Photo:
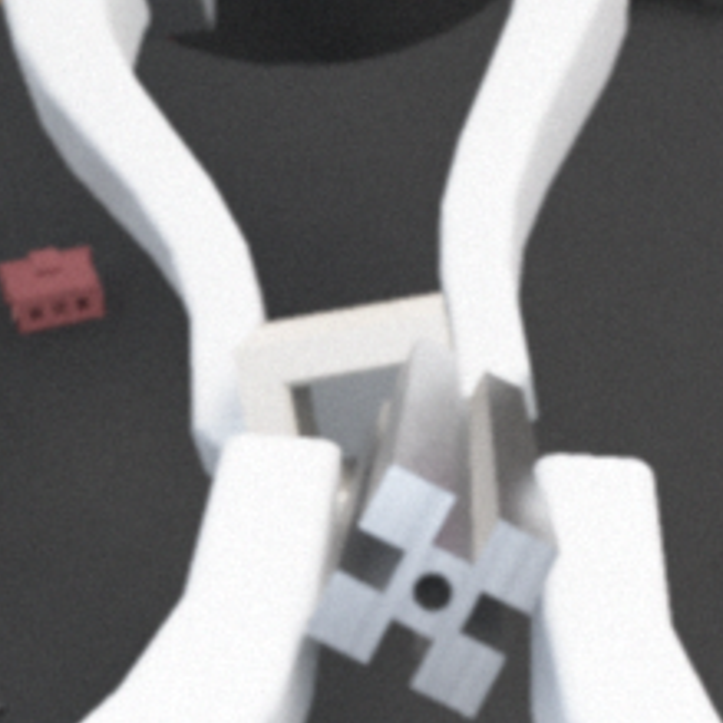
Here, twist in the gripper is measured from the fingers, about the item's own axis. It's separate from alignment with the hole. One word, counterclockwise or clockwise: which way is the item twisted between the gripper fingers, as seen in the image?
clockwise
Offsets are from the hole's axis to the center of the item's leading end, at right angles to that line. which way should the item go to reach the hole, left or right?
left
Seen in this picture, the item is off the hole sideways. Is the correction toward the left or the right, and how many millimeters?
Toward the left, 8.2 mm
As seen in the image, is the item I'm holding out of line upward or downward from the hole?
upward
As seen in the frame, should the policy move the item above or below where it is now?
Below
